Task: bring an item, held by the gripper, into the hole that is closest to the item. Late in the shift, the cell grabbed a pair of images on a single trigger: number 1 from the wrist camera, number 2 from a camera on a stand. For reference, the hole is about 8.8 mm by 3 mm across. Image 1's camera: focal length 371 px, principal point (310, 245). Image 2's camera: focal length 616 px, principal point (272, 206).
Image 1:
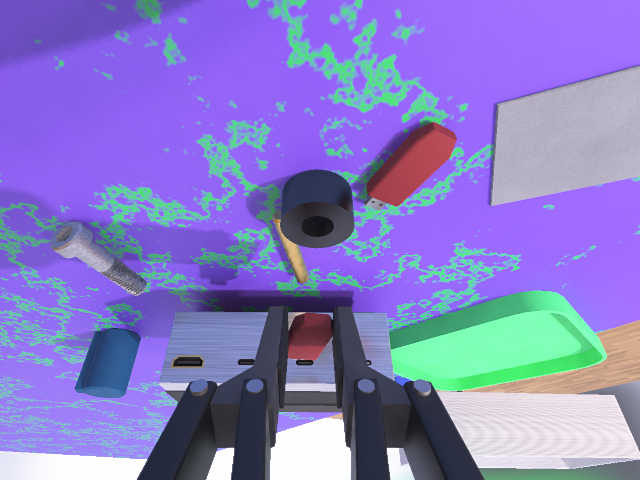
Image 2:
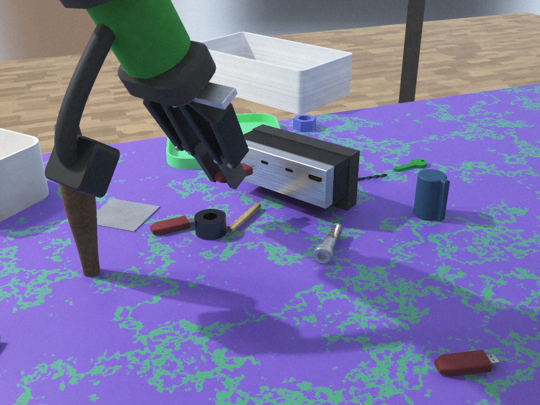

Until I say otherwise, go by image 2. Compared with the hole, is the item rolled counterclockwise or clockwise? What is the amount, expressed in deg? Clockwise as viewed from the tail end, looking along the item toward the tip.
0°

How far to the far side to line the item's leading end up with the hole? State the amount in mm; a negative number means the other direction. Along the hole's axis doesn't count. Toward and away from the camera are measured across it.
5

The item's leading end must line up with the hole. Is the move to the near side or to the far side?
far side

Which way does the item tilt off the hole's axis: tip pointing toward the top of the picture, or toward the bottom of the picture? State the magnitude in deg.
7° down

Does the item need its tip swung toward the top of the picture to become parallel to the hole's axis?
yes

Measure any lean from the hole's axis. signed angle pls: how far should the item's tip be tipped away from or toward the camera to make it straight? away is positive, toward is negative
+10°

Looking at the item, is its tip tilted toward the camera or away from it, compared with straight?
toward
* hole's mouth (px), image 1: (304, 362)
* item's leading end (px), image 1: (297, 356)
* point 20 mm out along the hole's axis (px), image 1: (304, 347)
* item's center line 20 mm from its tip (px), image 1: (306, 340)
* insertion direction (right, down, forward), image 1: [0.00, 0.58, 0.82]
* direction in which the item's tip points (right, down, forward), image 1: [-0.21, 0.57, 0.80]
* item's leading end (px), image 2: (253, 166)
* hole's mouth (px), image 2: (264, 162)
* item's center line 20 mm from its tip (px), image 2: (236, 172)
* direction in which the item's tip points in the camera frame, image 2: [0.76, -0.31, 0.57]
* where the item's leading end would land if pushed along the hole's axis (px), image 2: (267, 159)
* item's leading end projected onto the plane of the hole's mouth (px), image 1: (298, 370)

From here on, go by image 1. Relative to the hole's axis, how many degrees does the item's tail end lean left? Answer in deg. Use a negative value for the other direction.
-12

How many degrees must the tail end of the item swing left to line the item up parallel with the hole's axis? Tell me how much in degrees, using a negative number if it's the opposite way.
12

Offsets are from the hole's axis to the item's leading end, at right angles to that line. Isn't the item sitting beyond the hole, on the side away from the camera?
No

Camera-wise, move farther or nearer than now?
Farther
